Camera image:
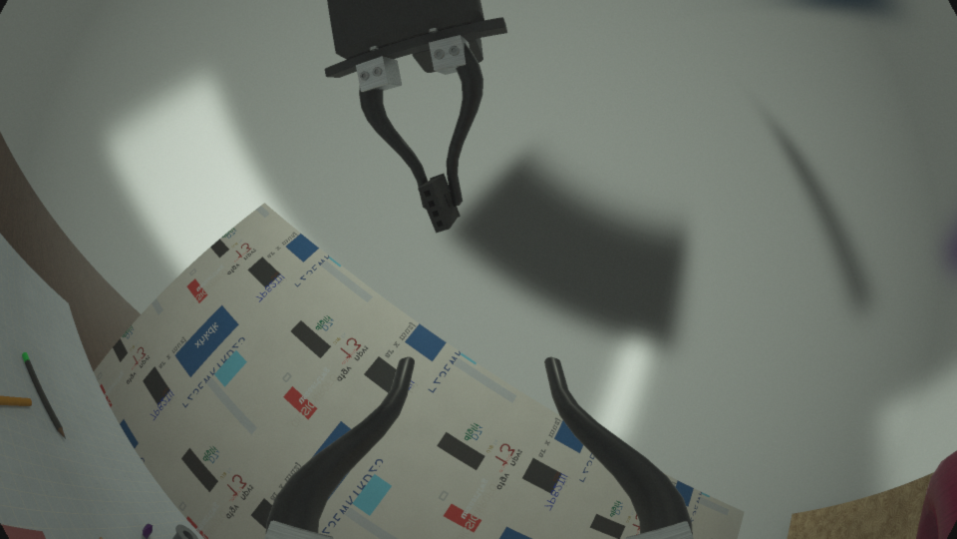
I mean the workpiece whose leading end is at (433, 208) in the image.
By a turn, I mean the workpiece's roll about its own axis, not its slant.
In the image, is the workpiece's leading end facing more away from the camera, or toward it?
Toward

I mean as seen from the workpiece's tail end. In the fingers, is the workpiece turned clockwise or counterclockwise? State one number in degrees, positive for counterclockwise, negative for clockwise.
-10.0

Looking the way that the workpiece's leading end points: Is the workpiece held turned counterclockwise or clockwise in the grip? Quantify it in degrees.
10.0° clockwise

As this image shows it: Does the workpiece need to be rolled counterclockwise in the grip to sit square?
No

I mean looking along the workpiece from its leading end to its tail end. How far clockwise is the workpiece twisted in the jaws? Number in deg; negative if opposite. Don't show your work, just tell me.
-10.0
